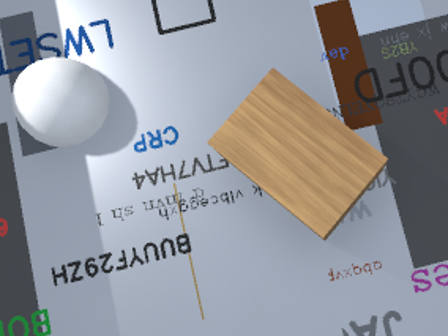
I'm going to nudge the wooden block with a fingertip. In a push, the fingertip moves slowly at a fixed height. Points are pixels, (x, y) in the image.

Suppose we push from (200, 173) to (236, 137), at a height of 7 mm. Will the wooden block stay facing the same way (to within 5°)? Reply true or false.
false
